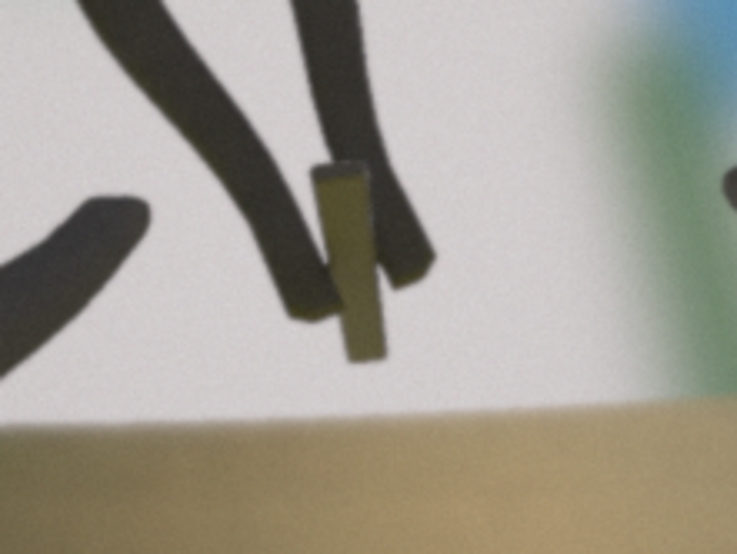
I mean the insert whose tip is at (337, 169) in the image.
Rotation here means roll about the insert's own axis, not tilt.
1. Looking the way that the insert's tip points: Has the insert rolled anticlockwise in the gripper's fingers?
yes

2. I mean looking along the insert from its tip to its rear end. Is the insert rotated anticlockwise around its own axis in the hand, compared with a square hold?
no

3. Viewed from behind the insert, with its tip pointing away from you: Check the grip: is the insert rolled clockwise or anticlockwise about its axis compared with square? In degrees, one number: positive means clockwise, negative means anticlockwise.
-17.6
